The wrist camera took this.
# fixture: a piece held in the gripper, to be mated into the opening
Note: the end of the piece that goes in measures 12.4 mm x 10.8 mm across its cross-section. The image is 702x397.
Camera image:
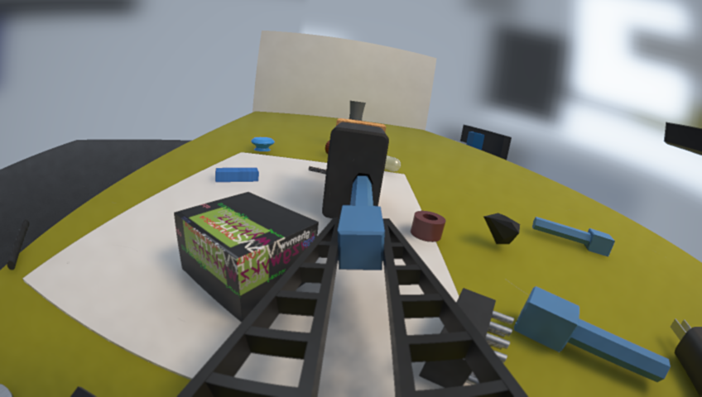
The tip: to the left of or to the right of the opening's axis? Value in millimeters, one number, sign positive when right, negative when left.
0
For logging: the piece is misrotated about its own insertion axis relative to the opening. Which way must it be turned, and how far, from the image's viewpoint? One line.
clockwise 7 degrees
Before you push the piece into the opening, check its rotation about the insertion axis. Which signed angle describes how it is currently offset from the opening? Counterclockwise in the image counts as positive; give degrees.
+7°
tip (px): (362, 183)
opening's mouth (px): (362, 182)
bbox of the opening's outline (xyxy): [352, 172, 372, 191]
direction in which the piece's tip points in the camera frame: [0.04, -0.33, 0.94]
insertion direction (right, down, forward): [0.04, -0.33, 0.94]
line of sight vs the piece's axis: 17 degrees
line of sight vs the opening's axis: 16 degrees
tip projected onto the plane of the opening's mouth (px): (362, 183)
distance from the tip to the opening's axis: 1 mm
